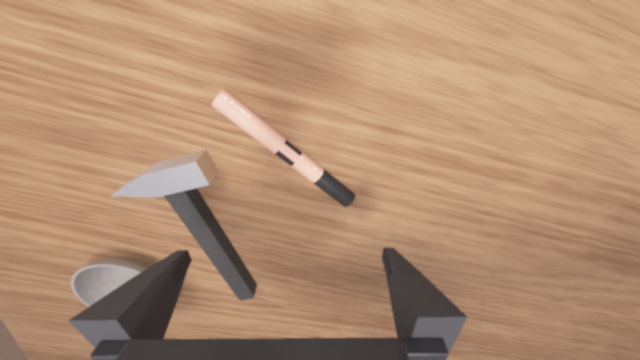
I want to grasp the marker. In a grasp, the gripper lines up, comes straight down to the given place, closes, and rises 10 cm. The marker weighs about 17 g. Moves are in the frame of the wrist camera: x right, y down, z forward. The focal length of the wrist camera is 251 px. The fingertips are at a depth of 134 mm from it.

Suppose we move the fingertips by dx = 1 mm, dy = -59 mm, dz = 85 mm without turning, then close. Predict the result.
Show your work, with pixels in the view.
Open fingertips: [240, 158] and [358, 156]
Their height above the table: 3 mm
Way in: clear.
The fingers overlap it by 13 mm from their tips.
Width at the pads: 34 mm
Once gripped, the pads press on it head-on.
Weight: about 17 g
Center of mass: [291, 154], 7 mm horizontally from the middle of where it's gripped
The pads can hold that.
Answer: It's held firmly, and lifts cleanly.
